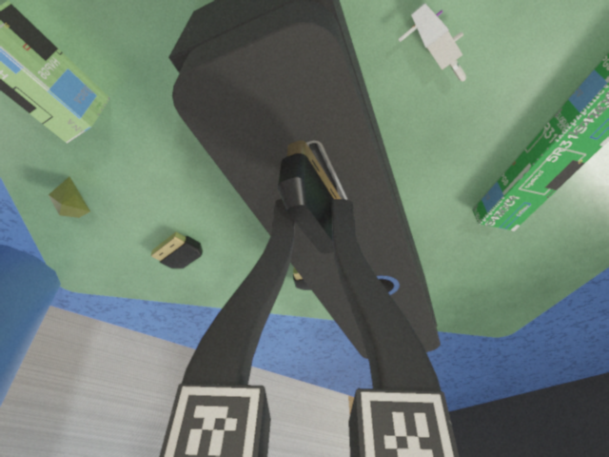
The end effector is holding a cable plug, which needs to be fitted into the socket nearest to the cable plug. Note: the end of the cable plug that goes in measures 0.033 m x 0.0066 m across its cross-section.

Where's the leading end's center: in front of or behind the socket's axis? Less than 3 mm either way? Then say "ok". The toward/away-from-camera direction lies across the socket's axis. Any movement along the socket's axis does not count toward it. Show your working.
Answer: Leading end at (316, 175), socket at (324, 177)
Gap along the axis ≈ 7.8 mm
Pushed straight in, it lands at (316, 161)
Its miss has a component of 16.4 px toward the viewer
Scale that way ≈ 2.04 px/mm
Offset = 16.4 / 2.04 = 8.0 mm
So: In front
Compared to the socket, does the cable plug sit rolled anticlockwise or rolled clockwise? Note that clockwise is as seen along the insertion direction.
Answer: Anticlockwise
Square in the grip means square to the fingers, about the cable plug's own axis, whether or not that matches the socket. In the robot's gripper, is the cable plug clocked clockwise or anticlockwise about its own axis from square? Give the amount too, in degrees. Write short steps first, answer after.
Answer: Across its leading end, its midline runs from (308, 178) to (325, 172)
Square in the fingers, that would run from (307, 175) to (325, 175)
So it's rolled about 27° anticlockwise
So: Anticlockwise, 27°
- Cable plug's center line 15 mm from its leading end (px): (314, 206)
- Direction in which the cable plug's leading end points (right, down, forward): [0.06, -0.78, 0.62]
